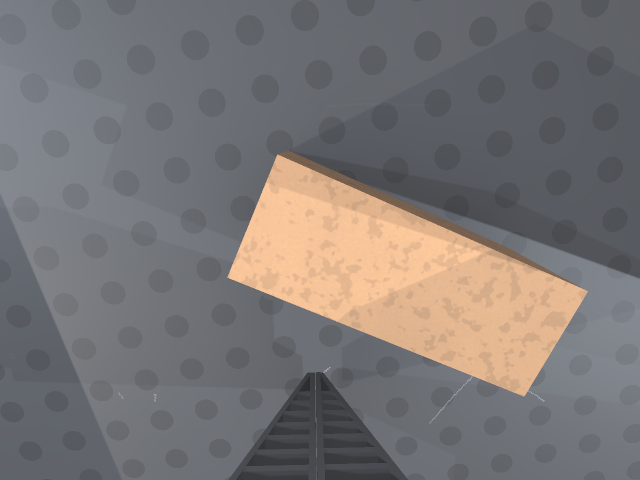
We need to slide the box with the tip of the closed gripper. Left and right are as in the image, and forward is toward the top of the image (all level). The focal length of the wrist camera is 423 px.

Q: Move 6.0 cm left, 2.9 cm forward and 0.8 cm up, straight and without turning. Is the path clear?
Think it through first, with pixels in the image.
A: Path of the gripper's tip: [315, 389] to [127, 324]
Height above the table: 0.8 cm to 1.6 cm
Nothing is in the way.
Answer: Yes
